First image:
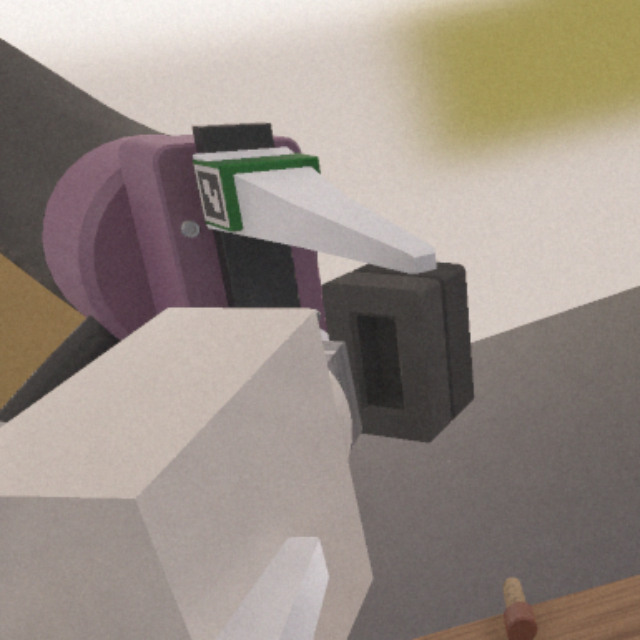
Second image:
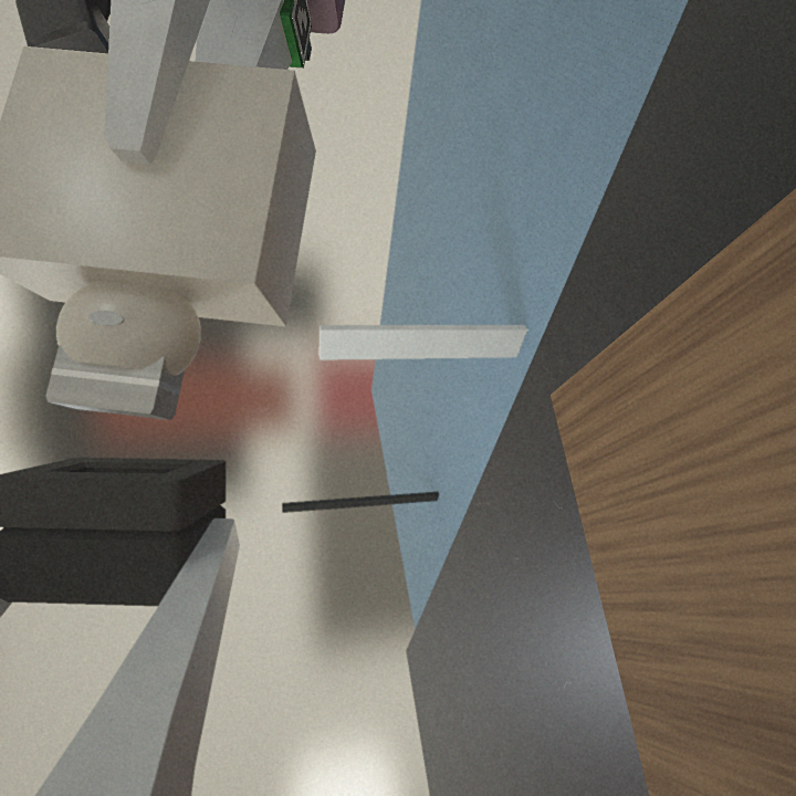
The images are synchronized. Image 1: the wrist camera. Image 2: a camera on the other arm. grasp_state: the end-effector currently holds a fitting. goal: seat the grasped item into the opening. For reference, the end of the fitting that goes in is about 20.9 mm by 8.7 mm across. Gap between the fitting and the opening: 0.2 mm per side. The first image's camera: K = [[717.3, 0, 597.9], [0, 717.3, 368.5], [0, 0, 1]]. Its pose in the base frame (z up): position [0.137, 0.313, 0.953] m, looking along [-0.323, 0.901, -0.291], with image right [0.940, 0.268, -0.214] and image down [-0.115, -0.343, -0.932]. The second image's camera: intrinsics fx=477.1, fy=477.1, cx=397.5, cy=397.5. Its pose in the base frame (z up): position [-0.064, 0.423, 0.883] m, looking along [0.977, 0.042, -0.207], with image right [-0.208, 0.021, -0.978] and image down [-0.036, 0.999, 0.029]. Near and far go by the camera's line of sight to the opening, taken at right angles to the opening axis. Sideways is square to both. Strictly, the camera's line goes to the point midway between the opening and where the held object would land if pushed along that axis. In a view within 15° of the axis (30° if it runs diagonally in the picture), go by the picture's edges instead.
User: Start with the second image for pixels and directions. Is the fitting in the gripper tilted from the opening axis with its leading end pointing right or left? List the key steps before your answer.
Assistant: Leading end at (111, 411)
50 mm back along its center line: (164, 185)
If it were straight, that would be at (110, 154)
The difference has a component of 56.5 px right
At about 5.65 px/mm, that's 56.5 / 5.65 = 10.0 mm
Its tail end leans asin(10.0 / 50) = 12° that way, so its leading end points left
Final answer: left
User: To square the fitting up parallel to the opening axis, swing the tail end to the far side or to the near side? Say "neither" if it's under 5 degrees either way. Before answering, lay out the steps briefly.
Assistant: If it were straight, the fitting would be seen about 87° from end-on
It's seen about 94° from end-on
Its tail end leans 94 - 87 = 7° to the far side, so its leading end points to the near side
Final answer: near side
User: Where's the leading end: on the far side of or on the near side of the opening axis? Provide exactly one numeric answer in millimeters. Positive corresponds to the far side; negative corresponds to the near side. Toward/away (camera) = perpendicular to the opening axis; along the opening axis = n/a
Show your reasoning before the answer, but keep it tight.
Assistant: The second image: leading end at (111, 411), opening at (121, 467)
The first image: leading end at (333, 384), opening at (378, 365)
Let g be the gap along the axis, d the offset away from the second image's camera, and s the offset to the right in the second image
s ≈ -1.7 mm
In the second image it looks 11.1 mm out along the axis: 0.99 g + 0.16 d = 11.1
In the first image it looks 9.4 mm out along the axis: 0.63 g - 0.78 d + 0.05 s = 9.4
Solving: g = 11.7 mm, d = -2.7 mm
Final answer: -2.7
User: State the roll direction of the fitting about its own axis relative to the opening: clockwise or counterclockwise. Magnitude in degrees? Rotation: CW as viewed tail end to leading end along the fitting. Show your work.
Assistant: Across its leading end, its midline runs from (63, 405) to (160, 417)
Matched to the opening, that would run from (63, 405) to (160, 417)
So it's rolled about 0°
Final answer: 0 degrees
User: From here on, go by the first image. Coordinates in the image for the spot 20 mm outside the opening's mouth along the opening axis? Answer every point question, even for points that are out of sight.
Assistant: (323, 403)
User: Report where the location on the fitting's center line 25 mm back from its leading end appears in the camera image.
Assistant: (281, 457)
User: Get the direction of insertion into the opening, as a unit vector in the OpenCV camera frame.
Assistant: [0.26, -0.38, 0.89]
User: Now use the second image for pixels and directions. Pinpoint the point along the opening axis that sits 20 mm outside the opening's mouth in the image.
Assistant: (121, 369)
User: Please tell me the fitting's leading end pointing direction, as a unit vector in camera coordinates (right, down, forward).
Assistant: [-0.12, 0.98, -0.18]
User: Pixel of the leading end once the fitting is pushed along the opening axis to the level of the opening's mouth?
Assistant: (112, 470)
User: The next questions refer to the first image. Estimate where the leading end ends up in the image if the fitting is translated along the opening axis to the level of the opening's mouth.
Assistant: (365, 363)
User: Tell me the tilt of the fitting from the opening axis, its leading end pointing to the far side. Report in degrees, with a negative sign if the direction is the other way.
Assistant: +7
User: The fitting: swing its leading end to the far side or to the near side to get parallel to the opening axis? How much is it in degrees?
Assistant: 7 degrees to the near side
